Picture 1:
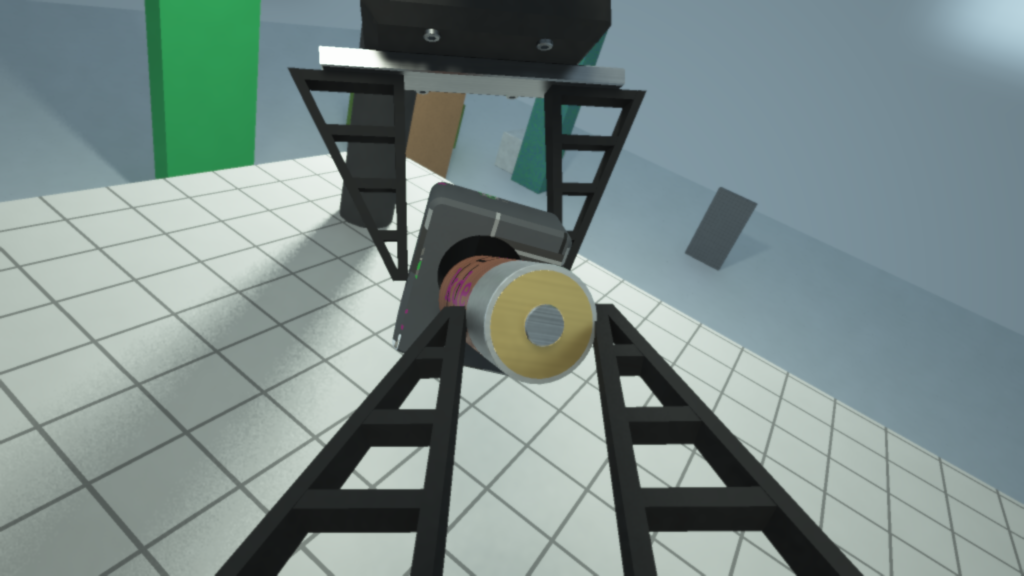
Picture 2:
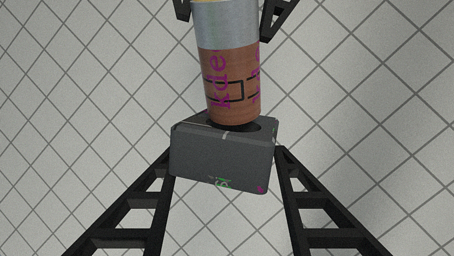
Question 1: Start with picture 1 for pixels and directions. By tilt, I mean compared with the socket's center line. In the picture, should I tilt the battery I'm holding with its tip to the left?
No
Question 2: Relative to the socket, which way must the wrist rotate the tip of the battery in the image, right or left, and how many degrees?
Right, 14 degrees
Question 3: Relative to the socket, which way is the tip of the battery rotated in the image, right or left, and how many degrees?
Left, 14 degrees
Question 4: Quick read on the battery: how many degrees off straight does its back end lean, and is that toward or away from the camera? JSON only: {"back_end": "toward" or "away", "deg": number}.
{"back_end": "toward", "deg": 16}
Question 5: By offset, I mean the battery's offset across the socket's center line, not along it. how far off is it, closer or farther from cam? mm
farther, 5.0 mm
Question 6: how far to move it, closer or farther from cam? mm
closer, 5.0 mm
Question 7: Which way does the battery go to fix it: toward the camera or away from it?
Toward the camera, 5.0 mm.
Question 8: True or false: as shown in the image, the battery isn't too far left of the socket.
False
